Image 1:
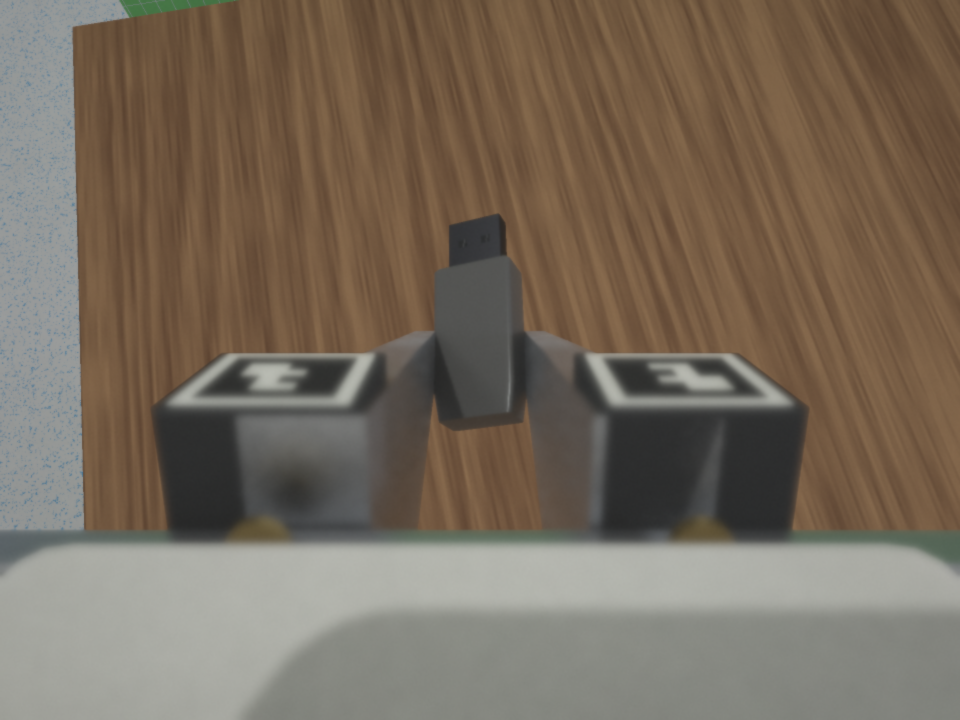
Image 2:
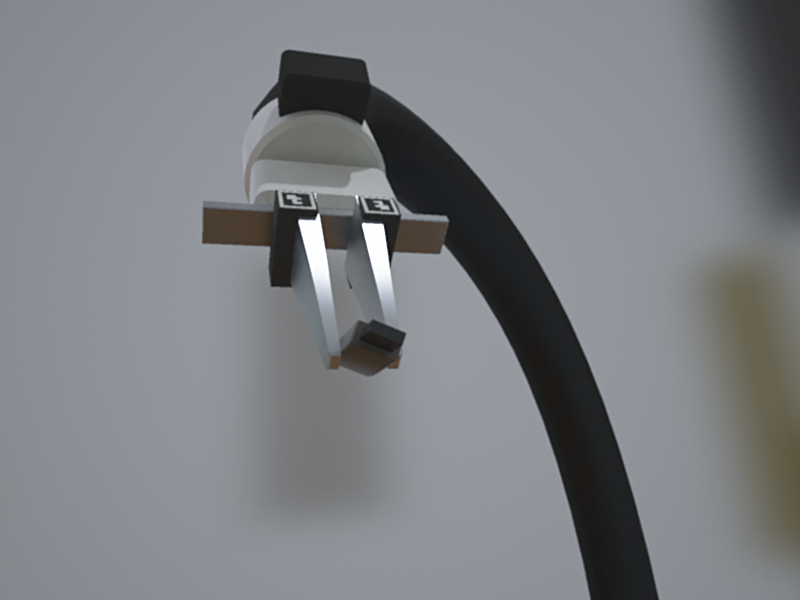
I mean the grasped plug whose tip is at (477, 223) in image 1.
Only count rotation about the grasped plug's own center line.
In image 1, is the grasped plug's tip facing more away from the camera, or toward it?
away

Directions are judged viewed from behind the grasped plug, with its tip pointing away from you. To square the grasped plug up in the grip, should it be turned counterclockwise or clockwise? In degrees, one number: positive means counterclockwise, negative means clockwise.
-22

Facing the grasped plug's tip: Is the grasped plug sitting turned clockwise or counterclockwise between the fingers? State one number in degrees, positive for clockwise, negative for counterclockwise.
+22
